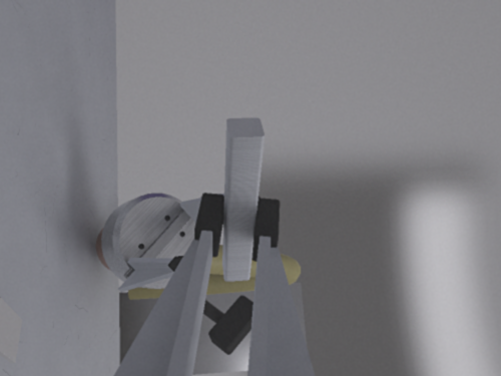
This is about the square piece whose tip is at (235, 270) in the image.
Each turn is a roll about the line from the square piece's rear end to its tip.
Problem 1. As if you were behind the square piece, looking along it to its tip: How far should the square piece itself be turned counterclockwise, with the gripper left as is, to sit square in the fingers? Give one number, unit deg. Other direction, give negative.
-12

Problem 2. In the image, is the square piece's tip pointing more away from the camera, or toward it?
away
